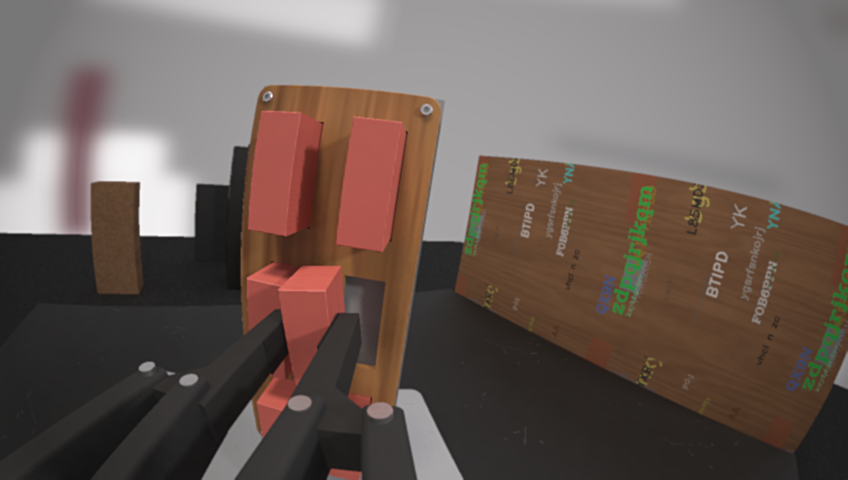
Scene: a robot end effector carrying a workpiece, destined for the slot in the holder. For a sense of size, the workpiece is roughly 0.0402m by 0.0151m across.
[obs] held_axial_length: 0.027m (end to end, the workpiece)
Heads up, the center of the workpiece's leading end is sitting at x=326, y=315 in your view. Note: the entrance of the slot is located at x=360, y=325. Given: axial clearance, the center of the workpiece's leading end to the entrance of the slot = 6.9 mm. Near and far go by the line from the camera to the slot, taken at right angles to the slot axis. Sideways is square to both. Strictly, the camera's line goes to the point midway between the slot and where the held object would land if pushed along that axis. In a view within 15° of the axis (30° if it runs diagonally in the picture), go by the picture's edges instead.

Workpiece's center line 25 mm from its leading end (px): x=310, y=347
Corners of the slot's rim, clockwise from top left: x=344, y=275, x=385, y=281, x=375, y=369, x=338, y=363
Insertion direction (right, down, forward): [0.00, -0.18, 0.98]
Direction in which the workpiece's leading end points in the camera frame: [-0.08, -0.19, 0.98]
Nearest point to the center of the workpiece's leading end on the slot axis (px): x=356, y=333
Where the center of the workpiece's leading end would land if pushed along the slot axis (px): x=331, y=308

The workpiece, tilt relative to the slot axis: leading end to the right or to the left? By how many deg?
Left, 4°

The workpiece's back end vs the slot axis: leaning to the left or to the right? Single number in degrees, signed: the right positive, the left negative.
+4

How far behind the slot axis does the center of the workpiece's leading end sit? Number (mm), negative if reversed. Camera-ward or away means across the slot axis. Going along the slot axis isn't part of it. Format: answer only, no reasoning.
-0.3

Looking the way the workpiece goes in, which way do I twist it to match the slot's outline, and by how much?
Clockwise, 9°

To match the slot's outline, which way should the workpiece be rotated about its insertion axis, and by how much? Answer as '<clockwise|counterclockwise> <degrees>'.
clockwise 9
